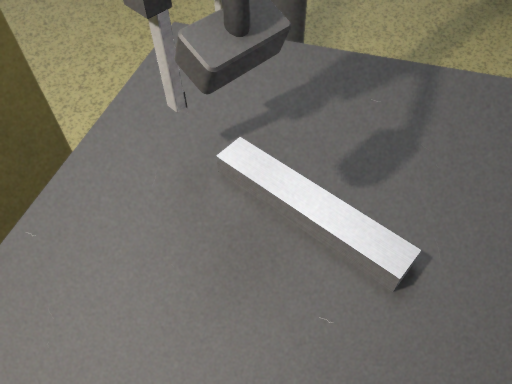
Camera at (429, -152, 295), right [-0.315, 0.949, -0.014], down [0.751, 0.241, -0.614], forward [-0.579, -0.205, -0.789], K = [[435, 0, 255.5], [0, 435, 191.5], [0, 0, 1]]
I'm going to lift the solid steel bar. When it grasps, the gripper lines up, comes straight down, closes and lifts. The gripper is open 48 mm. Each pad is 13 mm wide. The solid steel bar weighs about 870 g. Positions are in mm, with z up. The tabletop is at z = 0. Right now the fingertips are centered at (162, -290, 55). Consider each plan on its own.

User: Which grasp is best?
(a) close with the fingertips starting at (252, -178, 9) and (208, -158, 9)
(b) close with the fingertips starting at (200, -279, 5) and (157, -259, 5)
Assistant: (a)

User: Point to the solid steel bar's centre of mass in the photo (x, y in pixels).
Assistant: (308, 206)

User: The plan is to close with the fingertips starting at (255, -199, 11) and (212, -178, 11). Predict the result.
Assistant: A finger hits the solid steel bar on the way in.

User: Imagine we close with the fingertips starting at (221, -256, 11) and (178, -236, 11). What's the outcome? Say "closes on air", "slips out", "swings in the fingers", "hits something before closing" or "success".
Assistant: swings in the fingers

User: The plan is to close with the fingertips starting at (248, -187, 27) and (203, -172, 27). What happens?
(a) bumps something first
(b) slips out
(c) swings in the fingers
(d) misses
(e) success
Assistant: d

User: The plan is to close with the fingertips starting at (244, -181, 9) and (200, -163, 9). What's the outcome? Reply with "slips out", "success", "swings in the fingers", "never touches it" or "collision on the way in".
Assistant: success

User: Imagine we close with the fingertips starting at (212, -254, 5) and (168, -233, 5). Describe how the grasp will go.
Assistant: It swings in the fingers, since they grip too far from its center of mass.

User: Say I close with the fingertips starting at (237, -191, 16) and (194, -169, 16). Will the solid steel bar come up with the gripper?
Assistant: Yes

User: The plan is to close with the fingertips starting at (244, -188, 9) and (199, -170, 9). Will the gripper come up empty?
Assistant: No.

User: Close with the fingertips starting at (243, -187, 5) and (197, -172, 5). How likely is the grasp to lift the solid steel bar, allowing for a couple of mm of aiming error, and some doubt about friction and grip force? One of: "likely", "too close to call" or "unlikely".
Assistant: likely

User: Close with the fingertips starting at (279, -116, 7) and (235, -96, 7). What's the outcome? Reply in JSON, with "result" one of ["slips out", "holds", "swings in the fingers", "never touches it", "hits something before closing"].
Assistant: {"result": "swings in the fingers"}

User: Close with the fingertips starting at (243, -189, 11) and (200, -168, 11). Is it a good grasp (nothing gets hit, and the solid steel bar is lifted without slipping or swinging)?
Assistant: Yes
